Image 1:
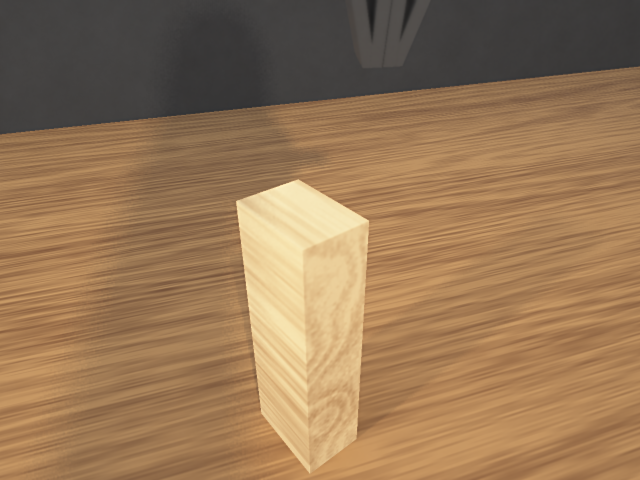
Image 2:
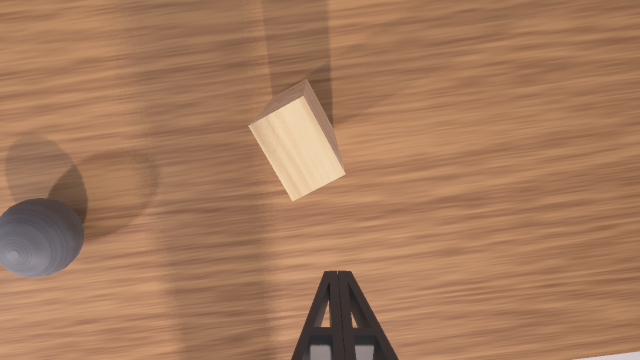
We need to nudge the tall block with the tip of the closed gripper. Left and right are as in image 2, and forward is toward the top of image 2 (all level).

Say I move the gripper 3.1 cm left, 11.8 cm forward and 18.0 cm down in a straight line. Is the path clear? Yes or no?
No
